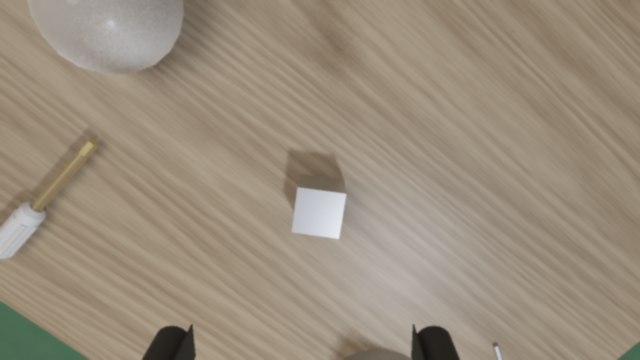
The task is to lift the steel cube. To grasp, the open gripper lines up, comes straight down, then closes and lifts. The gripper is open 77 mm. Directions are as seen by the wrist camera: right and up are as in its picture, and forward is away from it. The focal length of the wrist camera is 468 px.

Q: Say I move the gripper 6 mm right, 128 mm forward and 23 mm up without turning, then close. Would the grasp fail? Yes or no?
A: Yes
